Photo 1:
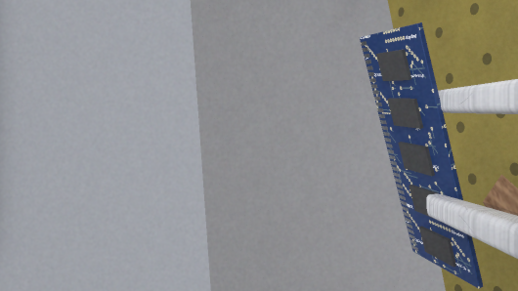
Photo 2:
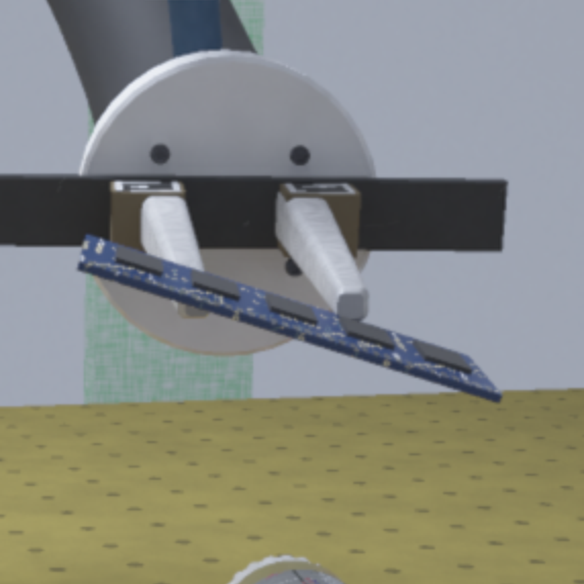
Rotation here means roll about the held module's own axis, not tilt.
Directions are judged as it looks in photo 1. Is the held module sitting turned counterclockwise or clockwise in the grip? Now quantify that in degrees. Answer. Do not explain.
counterclockwise, 17°
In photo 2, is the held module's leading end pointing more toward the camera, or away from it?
toward
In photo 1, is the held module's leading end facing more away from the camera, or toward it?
away
